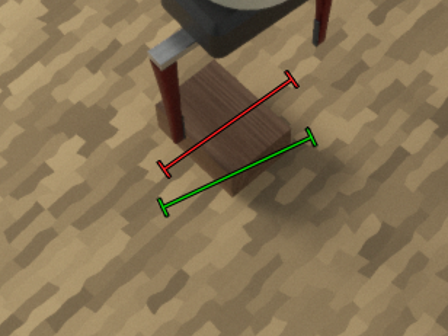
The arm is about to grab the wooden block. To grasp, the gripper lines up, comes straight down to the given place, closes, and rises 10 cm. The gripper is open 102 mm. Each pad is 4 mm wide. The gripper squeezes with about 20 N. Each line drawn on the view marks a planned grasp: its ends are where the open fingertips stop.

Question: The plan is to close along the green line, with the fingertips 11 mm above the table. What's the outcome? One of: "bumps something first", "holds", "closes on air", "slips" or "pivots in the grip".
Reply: slips
